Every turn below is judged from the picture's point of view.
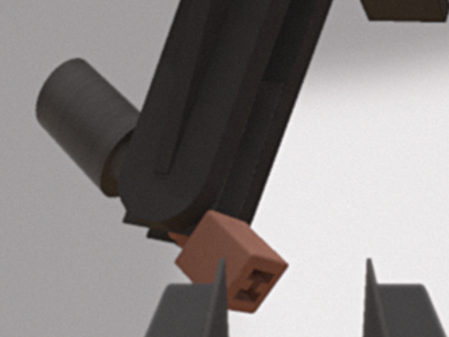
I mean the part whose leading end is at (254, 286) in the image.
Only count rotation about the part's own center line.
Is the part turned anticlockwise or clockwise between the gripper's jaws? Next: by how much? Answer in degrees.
Anticlockwise, 13°
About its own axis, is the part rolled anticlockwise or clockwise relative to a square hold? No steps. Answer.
Anticlockwise
